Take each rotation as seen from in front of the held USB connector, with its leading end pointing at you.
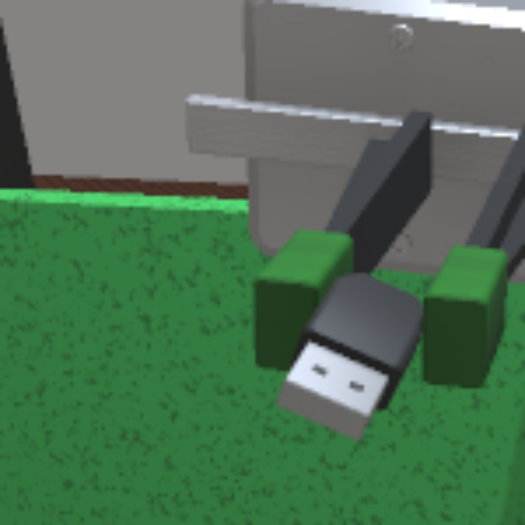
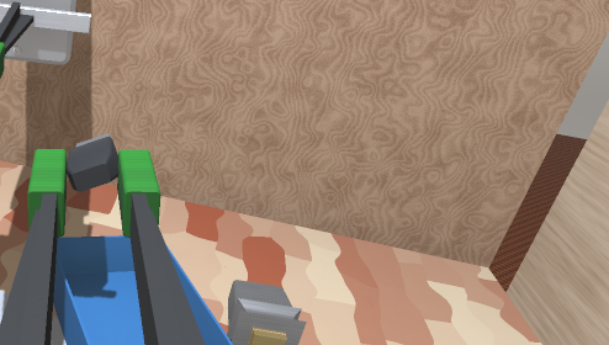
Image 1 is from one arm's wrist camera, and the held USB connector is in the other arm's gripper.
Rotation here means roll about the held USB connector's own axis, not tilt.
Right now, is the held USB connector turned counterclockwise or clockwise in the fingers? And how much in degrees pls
Clockwise, 20°
